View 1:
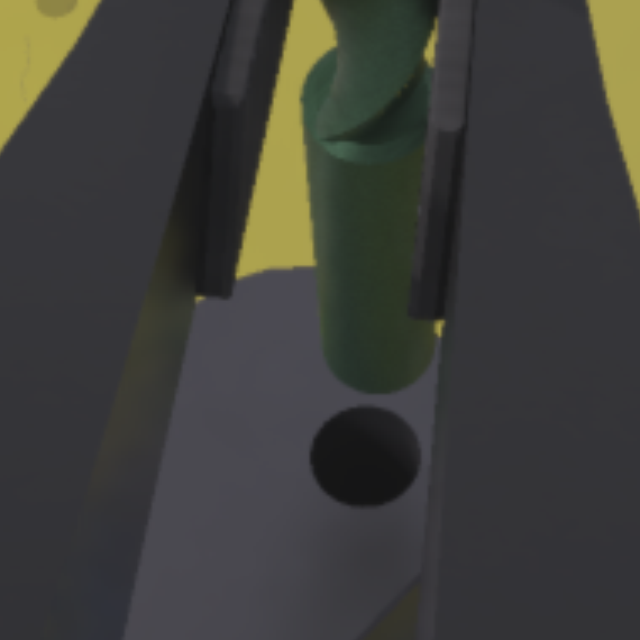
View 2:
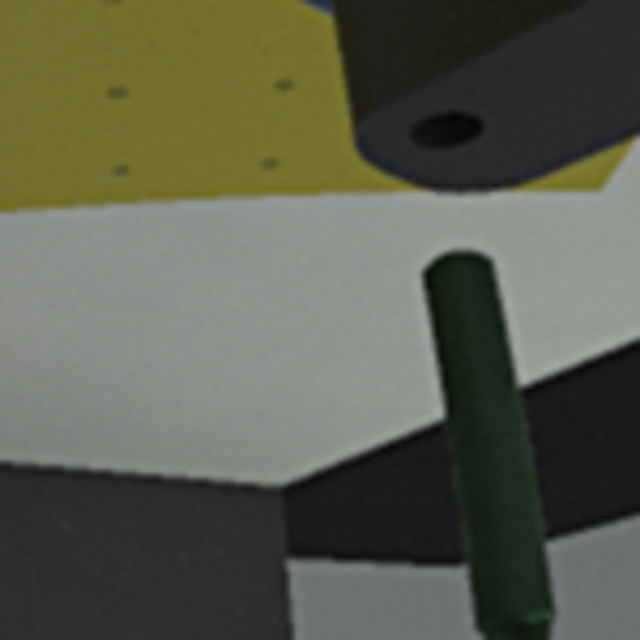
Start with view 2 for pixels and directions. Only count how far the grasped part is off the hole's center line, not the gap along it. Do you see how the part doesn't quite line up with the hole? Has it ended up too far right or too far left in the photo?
It's ended up too far left.
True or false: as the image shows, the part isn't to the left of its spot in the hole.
False
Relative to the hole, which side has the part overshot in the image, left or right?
Left
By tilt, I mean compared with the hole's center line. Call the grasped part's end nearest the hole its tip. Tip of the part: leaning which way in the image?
Left
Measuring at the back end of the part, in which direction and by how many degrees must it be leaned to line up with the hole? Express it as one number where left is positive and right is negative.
+2°
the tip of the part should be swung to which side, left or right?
right
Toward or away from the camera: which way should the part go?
Toward the camera
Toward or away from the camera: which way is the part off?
Away from the camera
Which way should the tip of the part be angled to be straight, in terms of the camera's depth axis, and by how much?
Toward the camera, 7°
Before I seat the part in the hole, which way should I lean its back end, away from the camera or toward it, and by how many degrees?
Away from the camera, by 7 degrees.
